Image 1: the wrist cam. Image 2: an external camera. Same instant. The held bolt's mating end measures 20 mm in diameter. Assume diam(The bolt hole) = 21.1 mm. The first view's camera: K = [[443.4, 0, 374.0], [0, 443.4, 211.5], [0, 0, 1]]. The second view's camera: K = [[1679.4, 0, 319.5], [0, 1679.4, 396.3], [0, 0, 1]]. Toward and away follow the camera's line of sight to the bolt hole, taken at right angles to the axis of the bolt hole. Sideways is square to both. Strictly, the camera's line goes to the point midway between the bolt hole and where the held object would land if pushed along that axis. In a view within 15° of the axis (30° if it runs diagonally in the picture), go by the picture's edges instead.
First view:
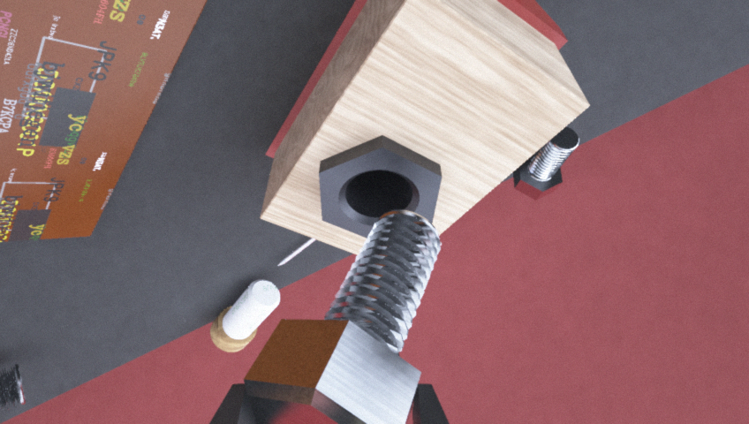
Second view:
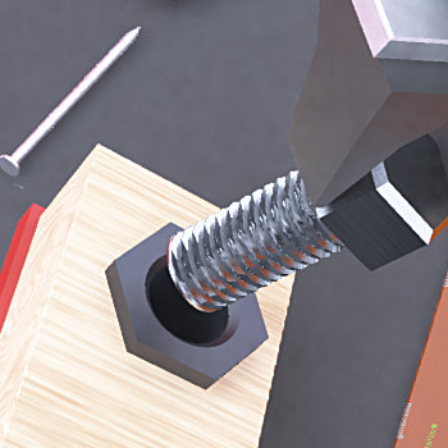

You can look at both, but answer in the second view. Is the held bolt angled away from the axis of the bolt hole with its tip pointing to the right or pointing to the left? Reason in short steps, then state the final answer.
Tip at [193, 273]
50 mm back along its center line: [375, 181]
If it were straight, that would be at [309, 154]
The difference has a component of 66.2 px to the right
At about 4.89 px/mm, that's 66.2 / 4.89 = 13.5 mm
Its back end leans asin(13.5 / 50) = 16° that way, so its tip points to the left
Final answer: Left
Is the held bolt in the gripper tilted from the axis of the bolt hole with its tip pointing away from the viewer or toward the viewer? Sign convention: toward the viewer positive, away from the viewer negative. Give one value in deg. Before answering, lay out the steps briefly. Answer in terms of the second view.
If it were straight, the held bolt would be seen about 42° from end-on
It's seen about 58° from end-on
Its back end leans 58 - 42 = 16° away from the viewer, so its tip points toward the viewer
Final answer: 16
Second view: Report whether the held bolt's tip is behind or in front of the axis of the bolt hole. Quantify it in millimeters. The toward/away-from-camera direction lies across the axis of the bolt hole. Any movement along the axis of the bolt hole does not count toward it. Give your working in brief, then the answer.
The second view: tip at [193, 273], bolt hole at [193, 299]
The first view: tip at [408, 234], bolt hole at [378, 199]
Let g be the gap along the axis, d the offset away from the second view's camera, and s the offset to the right in the second view
s ≈ -4.1 mm
In the second view it looks 4.2 mm out along the axis: 0.66 g + 0.75 d + 0.01 s = 4.2
In the first view it looks 8.3 mm across the axis (right is positive): -0.83 d - 0.55 s = 8.3
Solving: g = 14.7 mm, d = -7.3 mm
Final answer: In front, 7.3 mm
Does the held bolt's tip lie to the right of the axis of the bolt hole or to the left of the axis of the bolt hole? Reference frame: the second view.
Left
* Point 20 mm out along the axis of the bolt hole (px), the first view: [379, 251]
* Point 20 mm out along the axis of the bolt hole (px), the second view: [235, 257]
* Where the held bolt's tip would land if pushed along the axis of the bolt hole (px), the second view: [164, 303]
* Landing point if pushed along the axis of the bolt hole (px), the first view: [405, 198]
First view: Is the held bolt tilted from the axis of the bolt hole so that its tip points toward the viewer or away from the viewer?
Away
